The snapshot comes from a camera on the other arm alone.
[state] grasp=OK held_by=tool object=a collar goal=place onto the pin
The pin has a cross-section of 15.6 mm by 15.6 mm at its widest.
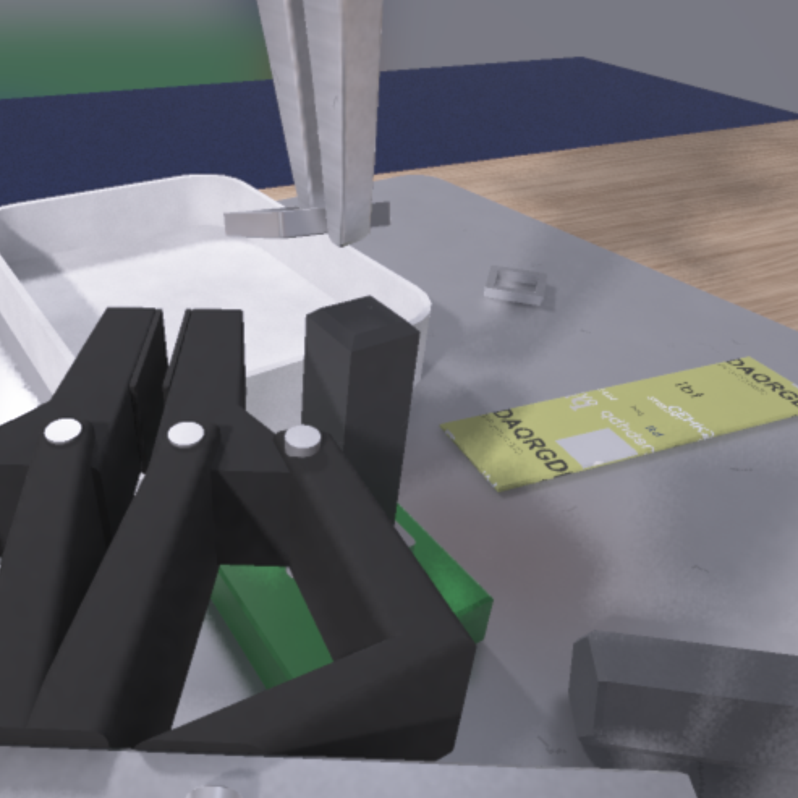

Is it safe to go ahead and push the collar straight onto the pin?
No. Tilt the collar's tail end 7 degrees right and 19 degrees towards the camera, pivoting on its lower end. Shift the collar 11.7 mm right and 7.4 mm towards the camera. Then guide it straight on.
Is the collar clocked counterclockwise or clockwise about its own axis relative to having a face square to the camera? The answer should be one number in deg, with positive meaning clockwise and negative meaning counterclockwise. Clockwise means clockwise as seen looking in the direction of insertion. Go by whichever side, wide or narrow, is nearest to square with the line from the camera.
-30
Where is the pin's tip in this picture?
[363, 313]
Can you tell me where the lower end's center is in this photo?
[305, 231]
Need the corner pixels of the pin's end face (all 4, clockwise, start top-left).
[320, 307], [370, 294], [406, 320], [354, 334]
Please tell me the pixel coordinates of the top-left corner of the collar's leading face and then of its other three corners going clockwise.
[223, 236], [325, 225], [393, 226], [280, 239]
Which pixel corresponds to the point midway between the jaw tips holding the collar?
[335, 232]
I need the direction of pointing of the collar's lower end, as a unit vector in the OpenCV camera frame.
[0.08, 0.97, 0.22]
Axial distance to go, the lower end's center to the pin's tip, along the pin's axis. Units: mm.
12.8 mm
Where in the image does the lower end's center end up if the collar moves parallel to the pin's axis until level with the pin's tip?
[303, 292]
